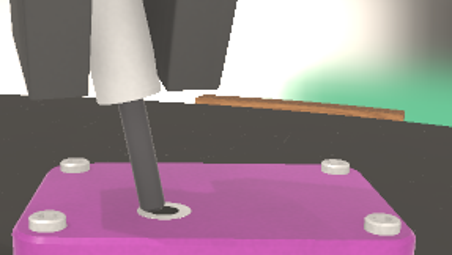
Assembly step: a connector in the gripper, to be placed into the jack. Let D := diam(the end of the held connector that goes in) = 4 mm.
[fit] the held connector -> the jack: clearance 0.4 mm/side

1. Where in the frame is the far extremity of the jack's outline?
[163, 206]
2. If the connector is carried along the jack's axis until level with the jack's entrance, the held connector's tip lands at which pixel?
[153, 211]
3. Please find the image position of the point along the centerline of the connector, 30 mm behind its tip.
[111, 17]
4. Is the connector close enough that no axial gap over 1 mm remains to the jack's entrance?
yes
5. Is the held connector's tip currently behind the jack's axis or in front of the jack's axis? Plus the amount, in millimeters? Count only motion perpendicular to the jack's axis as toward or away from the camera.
in front, 0.4 mm
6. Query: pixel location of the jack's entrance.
[164, 210]
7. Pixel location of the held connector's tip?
[153, 209]
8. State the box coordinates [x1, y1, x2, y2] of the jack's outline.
[148, 206, 179, 215]
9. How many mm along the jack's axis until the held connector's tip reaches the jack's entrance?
0.4 mm
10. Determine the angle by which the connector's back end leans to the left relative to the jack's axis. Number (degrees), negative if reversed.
10.6
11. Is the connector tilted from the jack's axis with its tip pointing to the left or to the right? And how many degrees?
right, 10.6°
